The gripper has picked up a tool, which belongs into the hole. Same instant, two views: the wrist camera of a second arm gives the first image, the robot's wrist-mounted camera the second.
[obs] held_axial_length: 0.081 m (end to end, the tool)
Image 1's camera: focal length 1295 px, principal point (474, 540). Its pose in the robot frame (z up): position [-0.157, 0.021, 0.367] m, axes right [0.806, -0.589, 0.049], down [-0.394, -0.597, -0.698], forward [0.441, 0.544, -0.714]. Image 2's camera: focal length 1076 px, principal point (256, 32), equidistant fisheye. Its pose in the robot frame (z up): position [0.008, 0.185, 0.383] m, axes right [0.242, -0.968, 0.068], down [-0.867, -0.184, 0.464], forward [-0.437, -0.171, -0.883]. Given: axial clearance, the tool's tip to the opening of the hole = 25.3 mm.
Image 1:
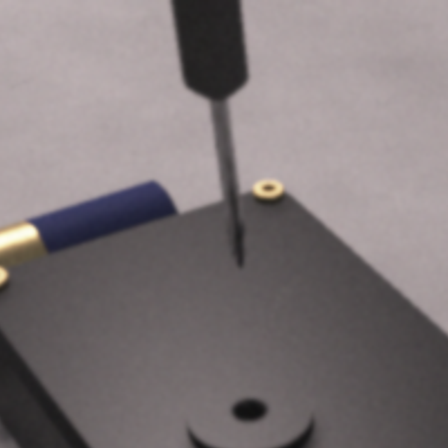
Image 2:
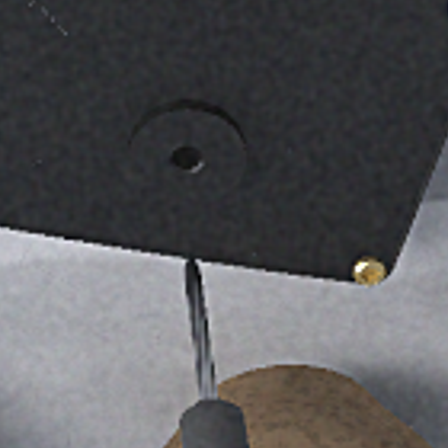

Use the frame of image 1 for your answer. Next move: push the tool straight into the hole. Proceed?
Not yet. Swing the tool's tail end 7° to the far side, pivoting on its tip. Then slide it straight in.
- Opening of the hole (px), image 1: (249, 410)
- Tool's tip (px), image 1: (240, 268)
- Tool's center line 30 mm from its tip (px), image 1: (215, 77)
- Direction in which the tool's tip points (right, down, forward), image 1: [-0.04, 0.61, 0.79]
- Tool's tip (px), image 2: (189, 253)
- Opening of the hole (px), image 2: (187, 159)
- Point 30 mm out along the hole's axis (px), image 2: (190, 279)
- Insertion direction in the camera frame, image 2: [-0.07, -0.46, 0.88]
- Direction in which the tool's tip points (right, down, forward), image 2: [-0.14, -0.54, 0.83]
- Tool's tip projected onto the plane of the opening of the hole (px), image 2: (187, 155)
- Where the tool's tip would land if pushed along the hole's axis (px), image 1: (254, 407)
